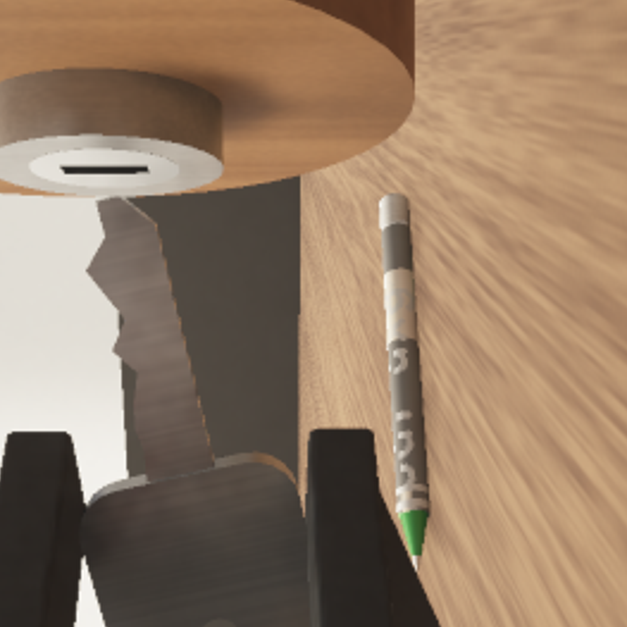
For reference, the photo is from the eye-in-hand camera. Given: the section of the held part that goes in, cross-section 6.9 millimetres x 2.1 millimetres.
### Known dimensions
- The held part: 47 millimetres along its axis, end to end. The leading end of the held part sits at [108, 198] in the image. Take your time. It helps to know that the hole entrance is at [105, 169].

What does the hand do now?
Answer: Swing the held part's rear end 13.9° left and 15.9° closer to the camera, pivoting on its tip. Then slide it straight in.
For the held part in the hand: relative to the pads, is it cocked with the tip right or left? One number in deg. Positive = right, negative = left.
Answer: -11.8
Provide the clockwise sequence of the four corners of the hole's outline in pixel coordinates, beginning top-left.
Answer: [59, 165], [147, 164], [150, 172], [64, 173]
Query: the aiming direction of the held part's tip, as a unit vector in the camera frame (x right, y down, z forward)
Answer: [-0.21, -0.91, -0.35]
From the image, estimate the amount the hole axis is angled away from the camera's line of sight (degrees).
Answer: 75.9
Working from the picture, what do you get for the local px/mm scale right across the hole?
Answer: 11.7
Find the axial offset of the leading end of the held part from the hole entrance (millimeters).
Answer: 2.5
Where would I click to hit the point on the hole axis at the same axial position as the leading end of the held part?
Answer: [105, 198]
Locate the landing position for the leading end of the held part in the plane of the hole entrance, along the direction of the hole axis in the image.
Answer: [107, 168]
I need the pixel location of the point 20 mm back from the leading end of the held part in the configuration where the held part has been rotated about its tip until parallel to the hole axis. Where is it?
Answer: [112, 430]
